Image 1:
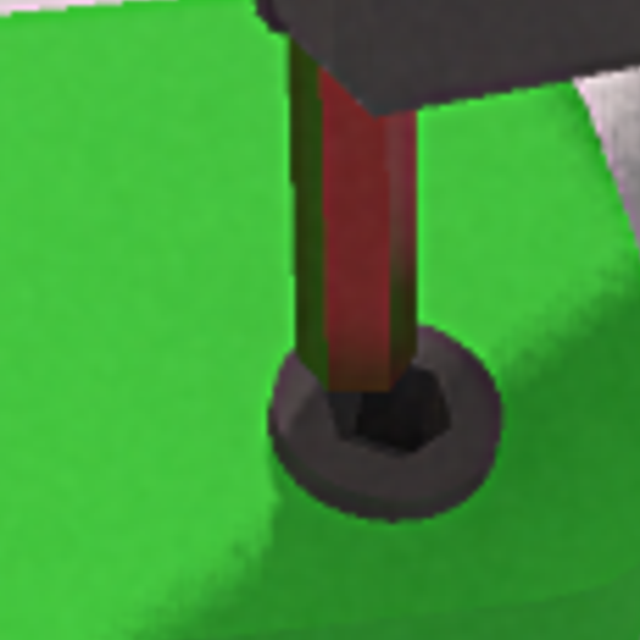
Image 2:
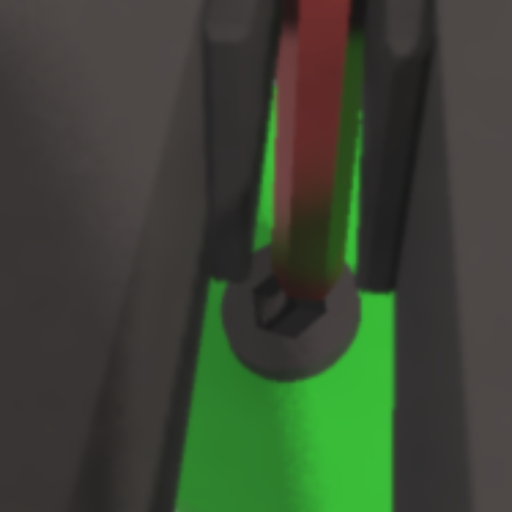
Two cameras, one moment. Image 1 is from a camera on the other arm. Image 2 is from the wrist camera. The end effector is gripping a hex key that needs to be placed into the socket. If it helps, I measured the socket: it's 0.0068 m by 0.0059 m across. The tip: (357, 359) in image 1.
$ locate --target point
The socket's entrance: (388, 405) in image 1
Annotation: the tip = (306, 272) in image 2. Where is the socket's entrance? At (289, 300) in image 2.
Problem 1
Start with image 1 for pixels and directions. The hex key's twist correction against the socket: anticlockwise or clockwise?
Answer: The twist correction is clockwise.
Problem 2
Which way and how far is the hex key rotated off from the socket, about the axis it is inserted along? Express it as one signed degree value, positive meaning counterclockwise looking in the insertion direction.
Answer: +18.2°
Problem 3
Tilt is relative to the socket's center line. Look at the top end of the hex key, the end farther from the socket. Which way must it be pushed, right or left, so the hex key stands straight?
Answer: Right
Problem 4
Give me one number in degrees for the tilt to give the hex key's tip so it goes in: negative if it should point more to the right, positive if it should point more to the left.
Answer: +9.6°
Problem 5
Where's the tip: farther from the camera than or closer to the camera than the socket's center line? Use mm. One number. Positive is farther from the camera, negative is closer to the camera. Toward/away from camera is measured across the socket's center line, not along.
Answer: +0.6
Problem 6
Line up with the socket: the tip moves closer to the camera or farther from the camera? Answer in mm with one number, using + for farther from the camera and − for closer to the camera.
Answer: -0.6
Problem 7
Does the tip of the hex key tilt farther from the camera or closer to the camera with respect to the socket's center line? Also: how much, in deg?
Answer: closer, 6.0 deg
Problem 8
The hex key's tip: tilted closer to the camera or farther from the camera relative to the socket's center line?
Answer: closer
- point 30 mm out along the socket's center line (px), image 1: (485, 5)
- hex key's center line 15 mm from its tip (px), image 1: (353, 136)
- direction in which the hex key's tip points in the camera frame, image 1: [0.12, 0.70, 0.70]
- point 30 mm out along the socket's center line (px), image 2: (212, 57)
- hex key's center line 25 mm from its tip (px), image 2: (321, 55)
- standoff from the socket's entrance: 2.4 mm
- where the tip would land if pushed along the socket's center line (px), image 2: (311, 287)
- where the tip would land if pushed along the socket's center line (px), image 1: (350, 387)
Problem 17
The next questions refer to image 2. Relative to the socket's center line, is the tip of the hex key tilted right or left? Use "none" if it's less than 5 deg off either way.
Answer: left
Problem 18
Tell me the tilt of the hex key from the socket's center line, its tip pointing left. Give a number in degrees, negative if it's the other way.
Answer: +11.3
